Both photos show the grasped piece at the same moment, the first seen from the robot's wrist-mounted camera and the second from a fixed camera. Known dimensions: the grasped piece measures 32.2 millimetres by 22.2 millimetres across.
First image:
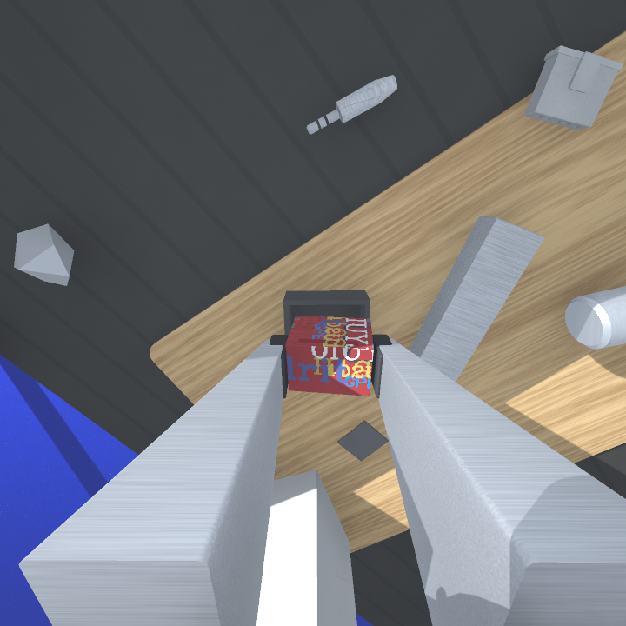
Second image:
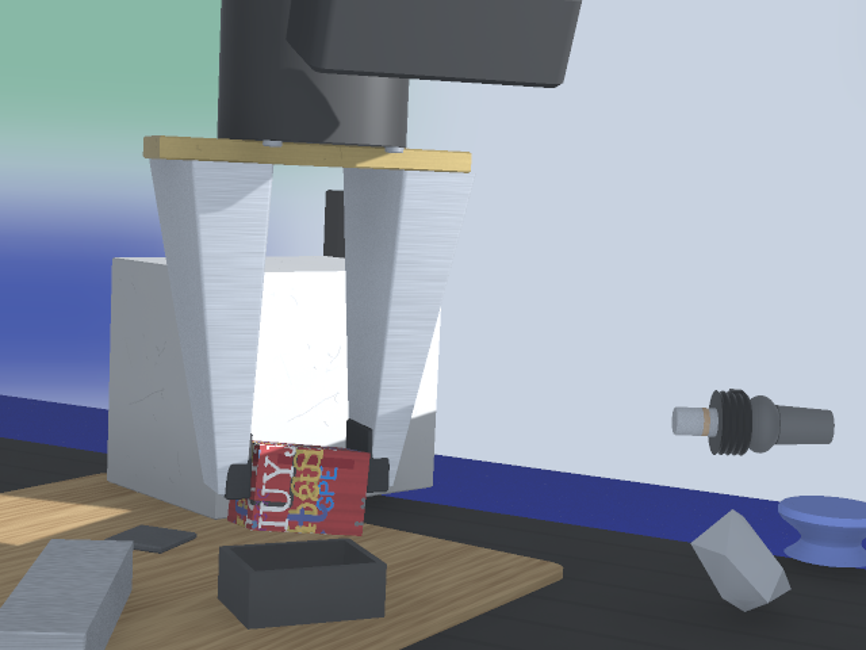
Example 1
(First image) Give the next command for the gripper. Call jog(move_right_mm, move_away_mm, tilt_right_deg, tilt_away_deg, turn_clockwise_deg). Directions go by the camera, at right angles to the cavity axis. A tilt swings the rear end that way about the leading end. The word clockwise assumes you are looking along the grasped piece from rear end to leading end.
jog(-2.2, -1.1, 7, -6, 0)

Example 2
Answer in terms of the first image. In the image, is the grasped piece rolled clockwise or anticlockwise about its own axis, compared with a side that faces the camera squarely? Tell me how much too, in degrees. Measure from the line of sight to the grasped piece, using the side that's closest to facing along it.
Anticlockwise, 4.5°

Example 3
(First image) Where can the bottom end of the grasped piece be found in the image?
(332, 338)

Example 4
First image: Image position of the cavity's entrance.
(326, 330)

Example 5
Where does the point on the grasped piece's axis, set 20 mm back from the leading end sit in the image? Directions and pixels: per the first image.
(329, 366)

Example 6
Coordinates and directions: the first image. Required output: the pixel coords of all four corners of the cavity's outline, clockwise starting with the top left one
(288, 305), (365, 304), (362, 353), (290, 353)

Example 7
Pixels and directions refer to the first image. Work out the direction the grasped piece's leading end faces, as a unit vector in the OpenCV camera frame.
[0.12, -0.47, 0.88]

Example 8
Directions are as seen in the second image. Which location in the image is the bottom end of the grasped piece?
(294, 528)

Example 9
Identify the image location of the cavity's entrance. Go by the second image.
(301, 555)

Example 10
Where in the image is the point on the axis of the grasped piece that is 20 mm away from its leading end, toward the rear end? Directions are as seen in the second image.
(301, 456)

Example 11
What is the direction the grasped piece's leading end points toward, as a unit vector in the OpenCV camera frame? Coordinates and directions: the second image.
[-0.10, 0.99, -0.05]

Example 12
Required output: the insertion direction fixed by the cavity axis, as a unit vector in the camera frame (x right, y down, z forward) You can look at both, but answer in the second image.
[-0.05, 0.99, 0.10]

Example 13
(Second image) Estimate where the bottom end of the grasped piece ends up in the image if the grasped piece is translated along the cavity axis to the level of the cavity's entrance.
(293, 554)

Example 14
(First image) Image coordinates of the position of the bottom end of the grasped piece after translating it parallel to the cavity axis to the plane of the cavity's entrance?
(331, 331)

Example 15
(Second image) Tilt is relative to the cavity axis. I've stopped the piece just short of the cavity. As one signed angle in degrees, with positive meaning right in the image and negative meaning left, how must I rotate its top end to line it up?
-3.6°

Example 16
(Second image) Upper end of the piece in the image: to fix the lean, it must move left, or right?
left
